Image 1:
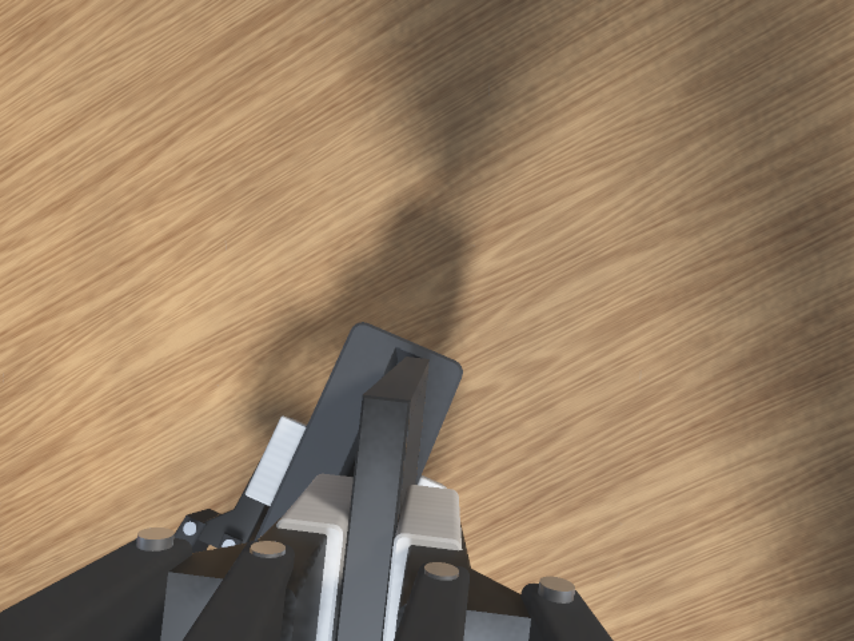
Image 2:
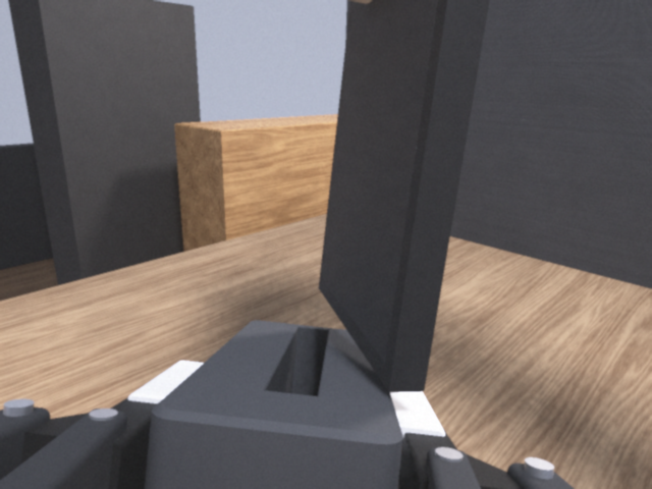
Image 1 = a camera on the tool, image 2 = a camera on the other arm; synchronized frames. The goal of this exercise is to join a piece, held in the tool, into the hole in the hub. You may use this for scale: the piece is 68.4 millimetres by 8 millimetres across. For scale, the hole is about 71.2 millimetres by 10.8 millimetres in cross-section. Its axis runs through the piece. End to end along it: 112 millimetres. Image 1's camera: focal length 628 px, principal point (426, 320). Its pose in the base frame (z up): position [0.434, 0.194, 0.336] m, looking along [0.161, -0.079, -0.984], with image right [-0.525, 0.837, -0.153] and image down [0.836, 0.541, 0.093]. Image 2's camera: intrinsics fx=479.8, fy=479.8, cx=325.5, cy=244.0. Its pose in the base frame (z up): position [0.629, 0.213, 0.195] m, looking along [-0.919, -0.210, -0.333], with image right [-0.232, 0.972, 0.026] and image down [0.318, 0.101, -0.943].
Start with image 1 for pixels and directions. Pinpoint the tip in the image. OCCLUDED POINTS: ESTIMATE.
(406, 457)
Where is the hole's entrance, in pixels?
(369, 444)
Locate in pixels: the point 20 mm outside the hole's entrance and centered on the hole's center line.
(365, 444)
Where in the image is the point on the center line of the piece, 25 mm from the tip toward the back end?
(401, 474)
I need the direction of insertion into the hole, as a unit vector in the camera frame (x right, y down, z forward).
[-0.03, 0.18, 0.98]
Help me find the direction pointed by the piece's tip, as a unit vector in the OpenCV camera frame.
[0.03, 0.00, 1.00]
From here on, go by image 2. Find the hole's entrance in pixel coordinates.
(305, 351)
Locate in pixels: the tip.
(358, 329)
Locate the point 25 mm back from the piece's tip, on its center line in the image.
(370, 241)
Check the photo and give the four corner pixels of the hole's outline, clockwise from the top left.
(298, 326), (329, 329), (317, 396), (264, 390)
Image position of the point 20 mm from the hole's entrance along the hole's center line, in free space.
(312, 279)
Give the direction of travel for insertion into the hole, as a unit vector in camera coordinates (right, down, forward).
[-0.10, 0.99, 0.01]
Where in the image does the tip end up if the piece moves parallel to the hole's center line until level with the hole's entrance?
(355, 356)
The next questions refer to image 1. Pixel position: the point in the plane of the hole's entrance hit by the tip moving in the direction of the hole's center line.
(407, 456)
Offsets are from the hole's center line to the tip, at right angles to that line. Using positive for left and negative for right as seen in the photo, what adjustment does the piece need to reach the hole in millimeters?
+13.4 mm
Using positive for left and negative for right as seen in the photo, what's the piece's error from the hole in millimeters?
-13.4 mm
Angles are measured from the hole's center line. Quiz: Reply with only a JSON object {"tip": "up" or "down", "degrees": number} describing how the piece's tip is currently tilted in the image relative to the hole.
{"tip": "up", "degrees": 11}
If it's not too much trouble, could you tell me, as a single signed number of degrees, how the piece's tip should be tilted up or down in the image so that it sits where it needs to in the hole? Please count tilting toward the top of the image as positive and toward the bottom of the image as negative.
-11°
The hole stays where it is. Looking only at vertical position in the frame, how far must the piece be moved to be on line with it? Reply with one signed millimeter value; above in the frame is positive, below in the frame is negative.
+4.3 mm
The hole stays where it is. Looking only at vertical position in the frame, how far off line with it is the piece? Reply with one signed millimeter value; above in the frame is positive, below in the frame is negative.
-4.3 mm
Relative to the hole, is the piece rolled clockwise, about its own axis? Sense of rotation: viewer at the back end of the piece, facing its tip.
No
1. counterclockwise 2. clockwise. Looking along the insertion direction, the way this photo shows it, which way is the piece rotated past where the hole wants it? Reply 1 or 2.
1
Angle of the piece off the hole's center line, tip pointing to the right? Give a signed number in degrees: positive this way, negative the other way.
+3
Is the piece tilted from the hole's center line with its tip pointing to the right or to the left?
Right
